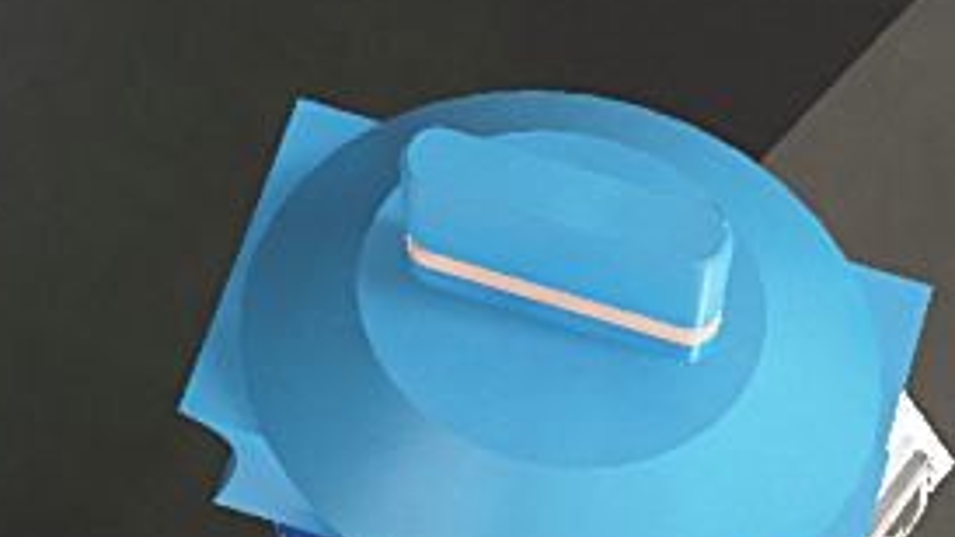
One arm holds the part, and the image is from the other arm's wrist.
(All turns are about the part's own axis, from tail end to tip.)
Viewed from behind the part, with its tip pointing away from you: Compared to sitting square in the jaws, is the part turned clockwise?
yes
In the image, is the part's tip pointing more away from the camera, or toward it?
toward
